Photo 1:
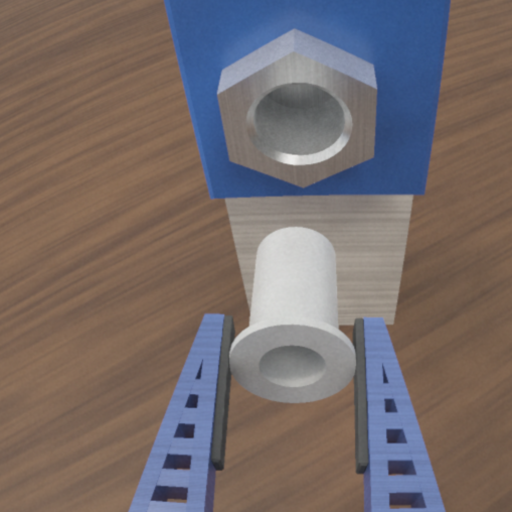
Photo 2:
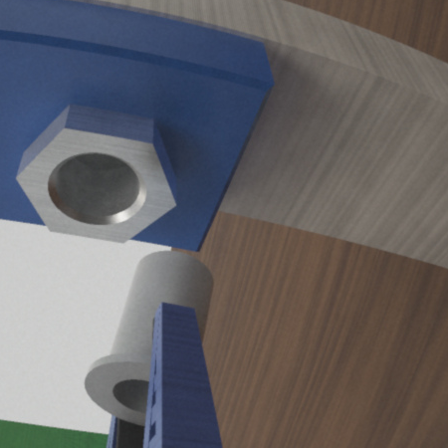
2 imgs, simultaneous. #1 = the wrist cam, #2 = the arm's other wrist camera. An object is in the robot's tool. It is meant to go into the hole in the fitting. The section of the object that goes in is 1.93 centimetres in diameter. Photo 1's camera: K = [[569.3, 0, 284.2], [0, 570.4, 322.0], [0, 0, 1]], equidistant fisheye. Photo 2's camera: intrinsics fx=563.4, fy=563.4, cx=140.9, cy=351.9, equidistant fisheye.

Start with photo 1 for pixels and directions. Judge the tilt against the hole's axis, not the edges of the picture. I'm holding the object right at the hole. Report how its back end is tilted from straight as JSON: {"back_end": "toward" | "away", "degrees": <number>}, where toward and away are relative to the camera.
{"back_end": "toward", "degrees": 10}
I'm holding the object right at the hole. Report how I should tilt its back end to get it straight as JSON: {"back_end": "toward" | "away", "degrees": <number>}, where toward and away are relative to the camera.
{"back_end": "away", "degrees": 10}
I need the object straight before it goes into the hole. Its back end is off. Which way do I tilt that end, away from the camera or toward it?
Away from the camera.
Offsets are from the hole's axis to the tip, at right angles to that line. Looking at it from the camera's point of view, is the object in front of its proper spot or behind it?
behind
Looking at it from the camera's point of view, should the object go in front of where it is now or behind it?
front
